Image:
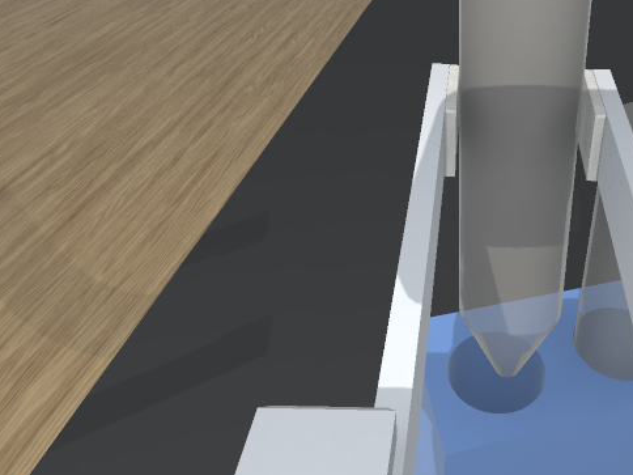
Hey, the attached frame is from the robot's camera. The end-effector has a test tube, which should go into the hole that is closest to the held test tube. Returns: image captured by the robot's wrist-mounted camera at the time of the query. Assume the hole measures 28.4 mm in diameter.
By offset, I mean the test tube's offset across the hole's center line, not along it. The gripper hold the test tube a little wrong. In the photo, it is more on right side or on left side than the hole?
Right side

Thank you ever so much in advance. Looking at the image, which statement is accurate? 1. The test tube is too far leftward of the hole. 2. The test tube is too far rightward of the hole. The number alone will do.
2

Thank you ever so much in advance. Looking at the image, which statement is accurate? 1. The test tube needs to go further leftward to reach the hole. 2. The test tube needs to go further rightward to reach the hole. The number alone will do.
1

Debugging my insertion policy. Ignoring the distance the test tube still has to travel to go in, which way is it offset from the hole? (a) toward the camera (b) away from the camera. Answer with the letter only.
a

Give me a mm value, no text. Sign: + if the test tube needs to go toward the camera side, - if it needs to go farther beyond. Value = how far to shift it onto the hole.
-1

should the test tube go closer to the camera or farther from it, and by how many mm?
farther from the camera, 1 mm

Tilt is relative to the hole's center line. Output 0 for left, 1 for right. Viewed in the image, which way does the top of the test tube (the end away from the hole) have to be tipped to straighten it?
1

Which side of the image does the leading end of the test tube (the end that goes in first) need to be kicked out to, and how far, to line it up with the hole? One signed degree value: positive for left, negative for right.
1.9°
